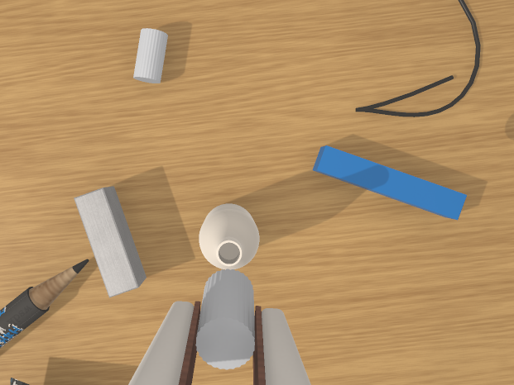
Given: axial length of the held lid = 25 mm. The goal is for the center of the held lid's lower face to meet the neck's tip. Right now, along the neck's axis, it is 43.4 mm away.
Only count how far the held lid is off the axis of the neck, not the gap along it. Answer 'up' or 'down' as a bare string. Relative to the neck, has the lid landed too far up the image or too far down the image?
down
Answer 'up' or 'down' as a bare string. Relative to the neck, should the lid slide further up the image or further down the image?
up
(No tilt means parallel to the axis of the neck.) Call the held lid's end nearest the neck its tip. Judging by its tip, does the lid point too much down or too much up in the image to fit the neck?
up
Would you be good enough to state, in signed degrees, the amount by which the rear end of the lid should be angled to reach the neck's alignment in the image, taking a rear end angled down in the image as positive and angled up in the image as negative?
-15°
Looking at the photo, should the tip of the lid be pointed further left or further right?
It should be pointed further left.
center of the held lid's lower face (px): (228, 291)
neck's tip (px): (229, 253)
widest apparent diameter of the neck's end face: 26 px
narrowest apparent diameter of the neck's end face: 26 px
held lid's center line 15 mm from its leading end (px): (226, 320)
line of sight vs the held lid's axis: 29°
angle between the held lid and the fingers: 0°
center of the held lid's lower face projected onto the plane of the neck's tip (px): (228, 262)
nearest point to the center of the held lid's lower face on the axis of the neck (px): (229, 279)
